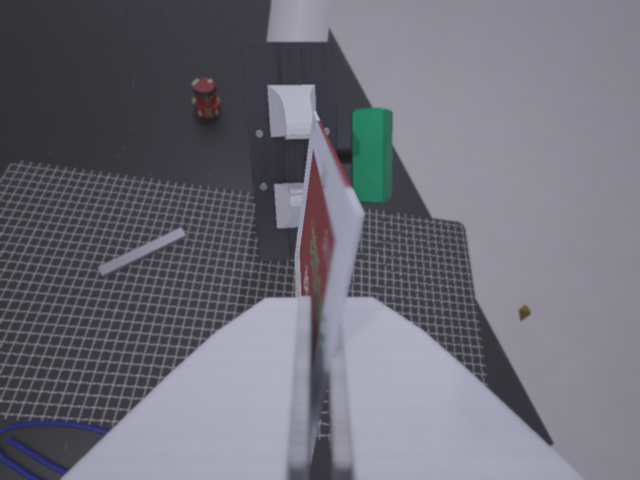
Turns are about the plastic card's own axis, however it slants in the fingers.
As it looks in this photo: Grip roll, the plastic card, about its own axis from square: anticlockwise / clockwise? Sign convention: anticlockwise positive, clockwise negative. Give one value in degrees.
-8
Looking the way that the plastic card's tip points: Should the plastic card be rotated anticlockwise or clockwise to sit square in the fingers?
anticlockwise
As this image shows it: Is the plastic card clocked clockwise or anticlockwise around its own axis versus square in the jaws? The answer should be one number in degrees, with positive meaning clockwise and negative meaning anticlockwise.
8
